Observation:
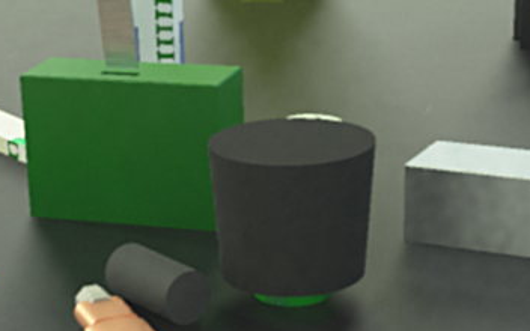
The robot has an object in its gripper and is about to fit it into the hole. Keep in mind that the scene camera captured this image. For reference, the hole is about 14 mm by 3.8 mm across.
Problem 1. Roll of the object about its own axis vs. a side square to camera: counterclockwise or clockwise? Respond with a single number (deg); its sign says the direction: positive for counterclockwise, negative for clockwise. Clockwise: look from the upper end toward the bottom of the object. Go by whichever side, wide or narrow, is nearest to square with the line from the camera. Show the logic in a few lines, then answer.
Across its bottom, its midline runs from (107, 67) to (137, 68)
Square to the camera, that would run from (104, 70) to (139, 65)
So it's rolled about 29° clockwise
Answer: -29
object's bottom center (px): (122, 68)
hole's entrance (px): (120, 73)
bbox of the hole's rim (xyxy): [99, 71, 140, 75]
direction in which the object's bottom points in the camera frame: [0.11, 0.88, 0.45]
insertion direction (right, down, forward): [0.05, 0.90, 0.44]
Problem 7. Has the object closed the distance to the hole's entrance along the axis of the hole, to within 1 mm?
no
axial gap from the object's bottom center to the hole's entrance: 3.4 mm
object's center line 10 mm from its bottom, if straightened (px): (120, 39)
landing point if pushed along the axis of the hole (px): (122, 77)
